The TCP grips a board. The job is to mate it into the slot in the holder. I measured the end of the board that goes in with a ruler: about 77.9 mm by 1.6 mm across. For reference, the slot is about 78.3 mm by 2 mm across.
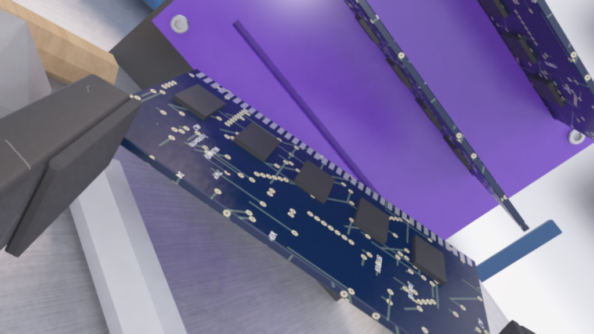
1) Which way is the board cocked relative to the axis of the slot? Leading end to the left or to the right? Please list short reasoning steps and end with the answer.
Leading end at (334, 167)
30 mm back along its center line: (310, 223)
If it were straight, that would be at (346, 227)
The difference has a component of 35.1 px to the left
At about 5.66 px/mm, that's 35.1 / 5.66 = 6.2 mm
Its tail end leans asin(6.2 / 30) = 12° that way, so its leading end points to the right
=> Right
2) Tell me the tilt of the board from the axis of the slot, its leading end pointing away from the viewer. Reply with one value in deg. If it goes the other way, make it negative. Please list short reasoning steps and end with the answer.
Leading end at (334, 167)
30 mm back along its center line: (310, 223)
If it were straight, that would be at (346, 227)
The difference has a component of 8.4 px toward the viewer
At about 5.06 px/mm, that's 8.4 / 5.06 = 1.7 mm
Its tail end leans asin(1.7 / 30) = 3° that way, so its leading end points away from the viewer
=> 3
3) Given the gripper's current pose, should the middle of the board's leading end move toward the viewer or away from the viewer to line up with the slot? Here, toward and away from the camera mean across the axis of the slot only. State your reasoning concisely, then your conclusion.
Leading end at (334, 167), slot at (323, 131)
Gap along the axis ≈ 32.6 mm
Pushed straight in, it lands at (327, 128)
Its miss has a component of 2.2 px toward the viewer
Scale that way ≈ 3.3 px/mm
Offset = 2.2 / 3.3 = 0.7 mm
=> Away
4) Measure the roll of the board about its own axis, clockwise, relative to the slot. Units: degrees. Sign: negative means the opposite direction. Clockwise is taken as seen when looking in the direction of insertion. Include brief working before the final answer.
Across its leading end, its midline runs from (201, 75) to (466, 259)
Matched to the slot, that would run from (233, 36) to (427, 288)
So it's rolled about 19° anticlockwise
=> -19
